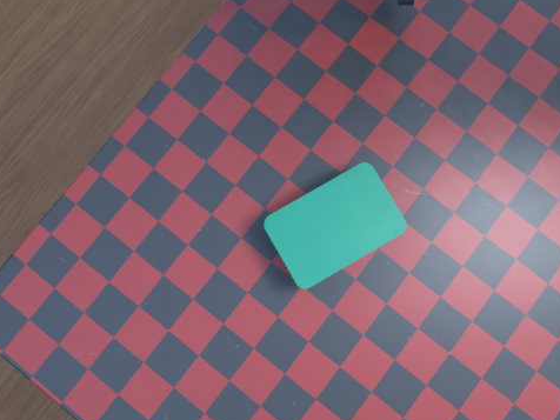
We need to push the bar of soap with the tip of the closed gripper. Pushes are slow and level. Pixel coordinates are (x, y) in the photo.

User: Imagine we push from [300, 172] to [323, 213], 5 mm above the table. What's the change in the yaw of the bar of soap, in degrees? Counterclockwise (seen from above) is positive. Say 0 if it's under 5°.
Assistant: 0
